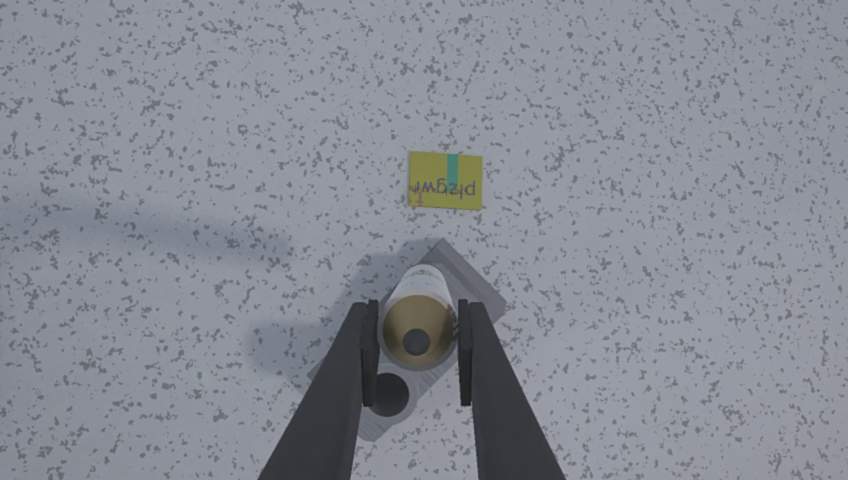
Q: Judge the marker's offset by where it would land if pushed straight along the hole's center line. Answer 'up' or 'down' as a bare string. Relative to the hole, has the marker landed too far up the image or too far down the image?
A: up

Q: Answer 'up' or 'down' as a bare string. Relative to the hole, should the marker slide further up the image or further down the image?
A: down

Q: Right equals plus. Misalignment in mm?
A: 11.6 mm
